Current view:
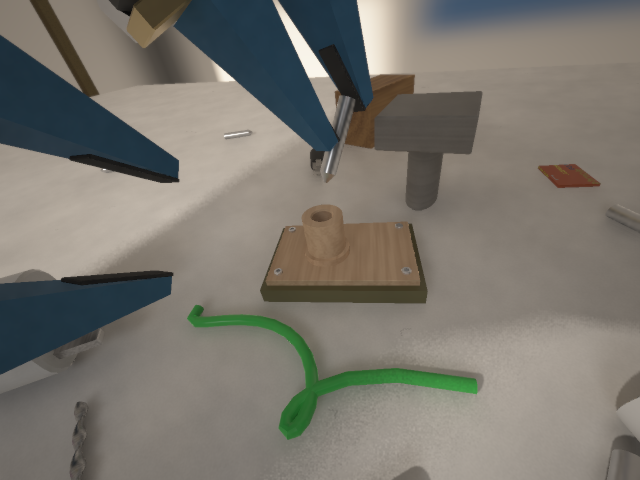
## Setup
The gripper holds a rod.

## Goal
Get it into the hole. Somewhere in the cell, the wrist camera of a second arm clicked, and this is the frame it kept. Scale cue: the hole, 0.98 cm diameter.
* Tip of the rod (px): (325, 182)
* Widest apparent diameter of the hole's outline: 20 px
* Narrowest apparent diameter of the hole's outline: 11 px
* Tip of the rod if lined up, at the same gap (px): (318, 192)
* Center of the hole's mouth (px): (321, 215)
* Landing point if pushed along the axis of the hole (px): (328, 204)
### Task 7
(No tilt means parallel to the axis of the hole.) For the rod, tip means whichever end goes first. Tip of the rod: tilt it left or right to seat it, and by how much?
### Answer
Right by 23°
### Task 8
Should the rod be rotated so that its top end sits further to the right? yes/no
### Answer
no
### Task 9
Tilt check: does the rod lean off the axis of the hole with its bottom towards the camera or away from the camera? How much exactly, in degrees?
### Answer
20° towards
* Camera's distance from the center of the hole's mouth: 13.8 cm
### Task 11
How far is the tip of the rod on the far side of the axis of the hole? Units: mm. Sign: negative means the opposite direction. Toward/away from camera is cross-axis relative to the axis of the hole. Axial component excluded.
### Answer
10
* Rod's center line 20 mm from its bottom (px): (336, 140)
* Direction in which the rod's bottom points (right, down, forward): [-0.26, 0.92, 0.28]
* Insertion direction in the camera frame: [0.13, 0.78, 0.61]
